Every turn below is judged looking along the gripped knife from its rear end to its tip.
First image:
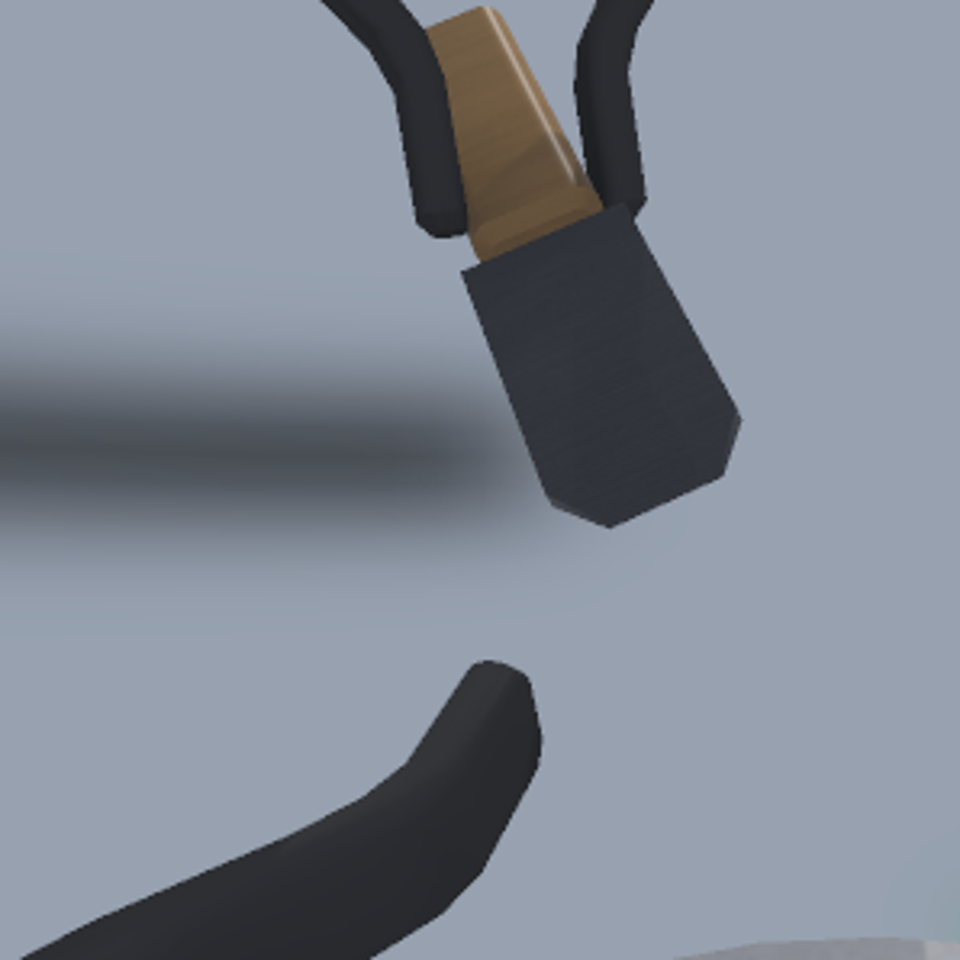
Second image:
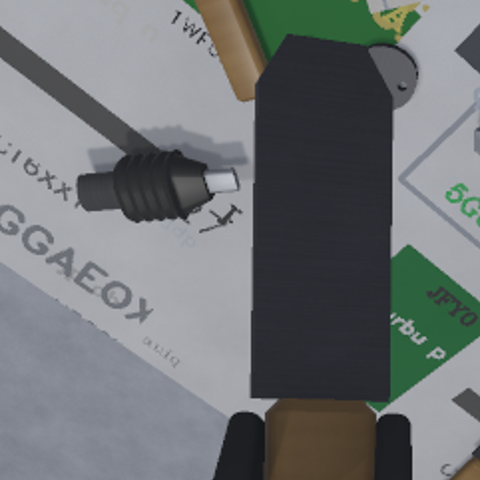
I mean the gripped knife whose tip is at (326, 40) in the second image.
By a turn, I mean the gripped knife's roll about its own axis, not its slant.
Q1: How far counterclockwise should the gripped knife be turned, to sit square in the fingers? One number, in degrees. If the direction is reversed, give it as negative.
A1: 21.6
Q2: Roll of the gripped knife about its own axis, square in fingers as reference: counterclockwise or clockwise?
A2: clockwise
